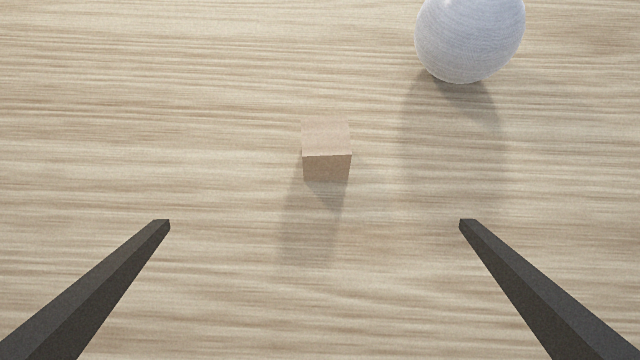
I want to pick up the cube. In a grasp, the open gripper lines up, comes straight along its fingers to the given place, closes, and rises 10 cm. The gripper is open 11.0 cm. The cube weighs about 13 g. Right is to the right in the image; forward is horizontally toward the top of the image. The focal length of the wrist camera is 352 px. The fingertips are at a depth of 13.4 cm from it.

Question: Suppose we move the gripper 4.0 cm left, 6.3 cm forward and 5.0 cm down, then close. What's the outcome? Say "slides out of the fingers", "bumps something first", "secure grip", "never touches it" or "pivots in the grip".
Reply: bumps something first

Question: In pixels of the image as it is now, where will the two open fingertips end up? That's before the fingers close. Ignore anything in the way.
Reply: [154, 157] and [340, 157]

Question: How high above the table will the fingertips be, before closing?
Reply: 1.6 cm

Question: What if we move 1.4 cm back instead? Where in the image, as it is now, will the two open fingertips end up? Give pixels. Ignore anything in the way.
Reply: [161, 260] and [467, 259]

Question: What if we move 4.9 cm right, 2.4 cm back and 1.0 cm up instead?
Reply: [295, 282] and [634, 280]
